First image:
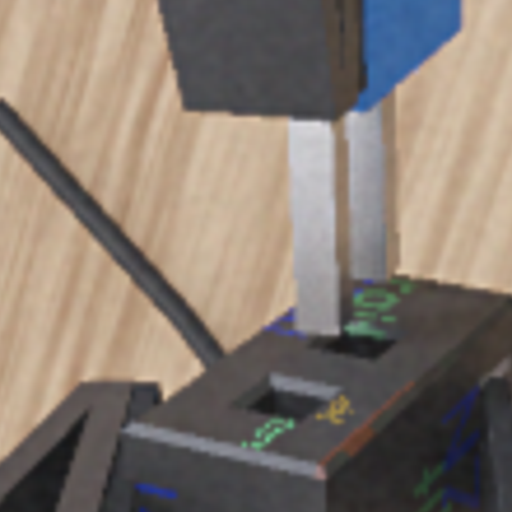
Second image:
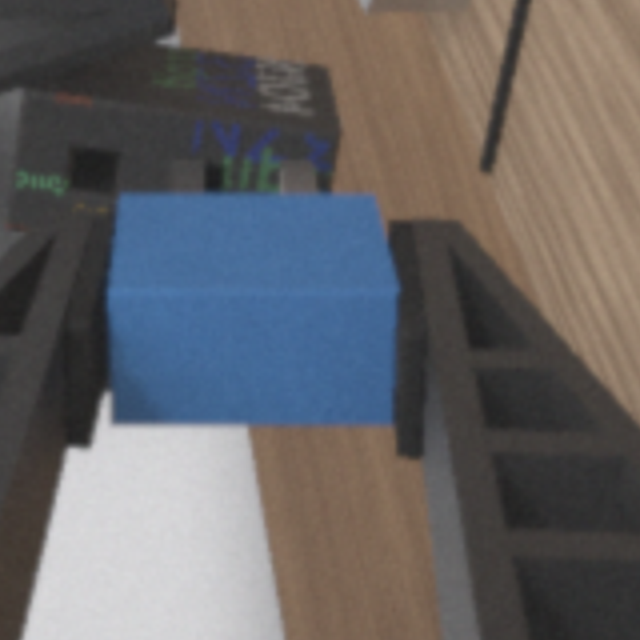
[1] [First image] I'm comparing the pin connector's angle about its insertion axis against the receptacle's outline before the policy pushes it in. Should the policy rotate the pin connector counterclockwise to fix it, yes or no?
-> No.
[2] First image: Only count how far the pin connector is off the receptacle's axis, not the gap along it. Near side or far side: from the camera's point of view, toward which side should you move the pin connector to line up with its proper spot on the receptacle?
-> Near side
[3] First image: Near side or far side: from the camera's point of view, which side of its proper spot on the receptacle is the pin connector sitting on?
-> Far side
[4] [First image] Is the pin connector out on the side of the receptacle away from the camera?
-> Yes
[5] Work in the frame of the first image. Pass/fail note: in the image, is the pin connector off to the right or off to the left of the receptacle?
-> Off to the right
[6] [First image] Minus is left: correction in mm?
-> -2.4 mm
